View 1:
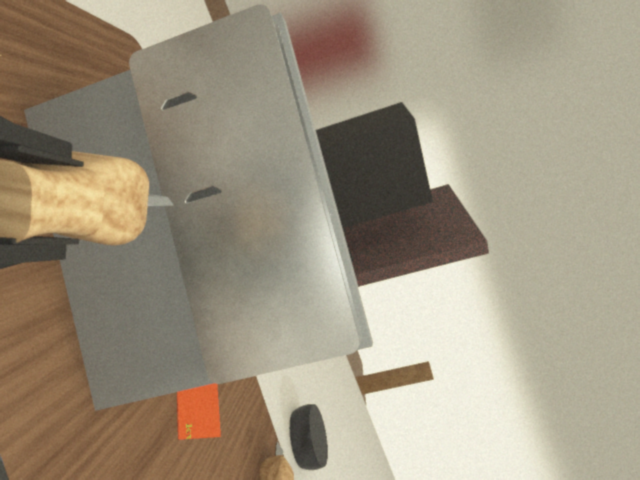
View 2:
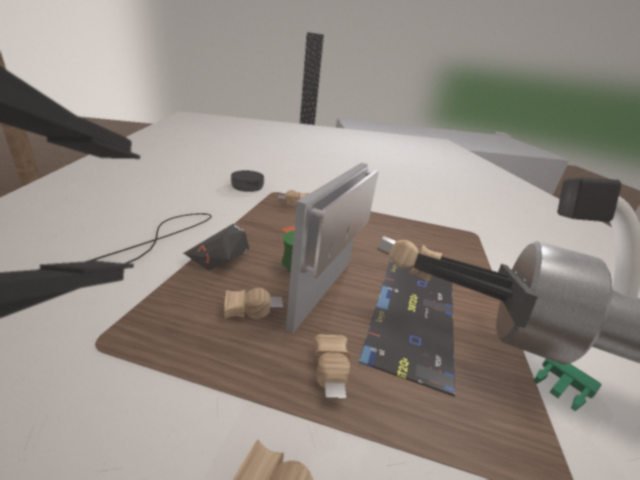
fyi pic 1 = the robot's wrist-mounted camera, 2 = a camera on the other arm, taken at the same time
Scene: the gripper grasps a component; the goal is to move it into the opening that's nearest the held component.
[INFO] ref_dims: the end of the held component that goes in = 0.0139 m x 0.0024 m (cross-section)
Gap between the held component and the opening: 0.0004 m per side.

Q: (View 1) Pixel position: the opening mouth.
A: (202, 193)
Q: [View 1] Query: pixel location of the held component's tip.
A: (155, 198)
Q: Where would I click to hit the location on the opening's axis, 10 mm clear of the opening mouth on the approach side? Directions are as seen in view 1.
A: (189, 190)
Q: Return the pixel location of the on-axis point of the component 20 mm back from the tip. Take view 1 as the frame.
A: (104, 198)
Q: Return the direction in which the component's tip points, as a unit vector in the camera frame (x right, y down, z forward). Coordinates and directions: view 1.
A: [0.32, -0.08, 0.95]
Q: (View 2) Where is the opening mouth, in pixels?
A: (347, 232)
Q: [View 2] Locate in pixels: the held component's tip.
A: (379, 242)
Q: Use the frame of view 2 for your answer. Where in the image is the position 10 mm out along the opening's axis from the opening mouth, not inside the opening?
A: (357, 235)
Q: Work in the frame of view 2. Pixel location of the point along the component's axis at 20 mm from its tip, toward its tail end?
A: (400, 252)
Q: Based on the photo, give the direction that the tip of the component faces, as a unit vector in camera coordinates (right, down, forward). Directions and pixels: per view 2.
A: [-0.88, -0.42, 0.21]
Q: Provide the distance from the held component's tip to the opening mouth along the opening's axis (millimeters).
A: 30.1
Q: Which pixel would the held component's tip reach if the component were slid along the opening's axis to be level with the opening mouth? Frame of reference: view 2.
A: (348, 232)
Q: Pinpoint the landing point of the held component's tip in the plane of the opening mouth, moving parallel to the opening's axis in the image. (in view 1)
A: (200, 206)
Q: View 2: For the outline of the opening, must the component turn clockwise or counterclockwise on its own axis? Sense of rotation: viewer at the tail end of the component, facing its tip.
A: counterclockwise
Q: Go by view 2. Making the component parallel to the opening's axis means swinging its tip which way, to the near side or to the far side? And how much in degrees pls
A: 7° to the far side
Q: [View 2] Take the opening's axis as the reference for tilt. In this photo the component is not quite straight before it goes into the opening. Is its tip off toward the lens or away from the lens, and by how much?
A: Toward the lens, 7°
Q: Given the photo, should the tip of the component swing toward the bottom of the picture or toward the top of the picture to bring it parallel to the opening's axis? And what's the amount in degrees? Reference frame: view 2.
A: 7° down
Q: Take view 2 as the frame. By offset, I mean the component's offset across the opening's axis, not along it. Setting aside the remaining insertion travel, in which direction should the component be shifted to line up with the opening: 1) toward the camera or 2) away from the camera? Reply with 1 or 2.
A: 1
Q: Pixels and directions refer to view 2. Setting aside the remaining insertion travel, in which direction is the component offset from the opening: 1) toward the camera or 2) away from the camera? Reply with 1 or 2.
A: 2
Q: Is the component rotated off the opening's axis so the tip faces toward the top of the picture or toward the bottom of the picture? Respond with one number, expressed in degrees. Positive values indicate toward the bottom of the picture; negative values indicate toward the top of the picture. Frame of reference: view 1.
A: -7
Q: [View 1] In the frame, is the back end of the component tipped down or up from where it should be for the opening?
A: down
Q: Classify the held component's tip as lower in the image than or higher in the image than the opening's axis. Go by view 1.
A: lower
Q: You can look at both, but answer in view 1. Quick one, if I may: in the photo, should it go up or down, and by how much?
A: Up, 5.0 mm
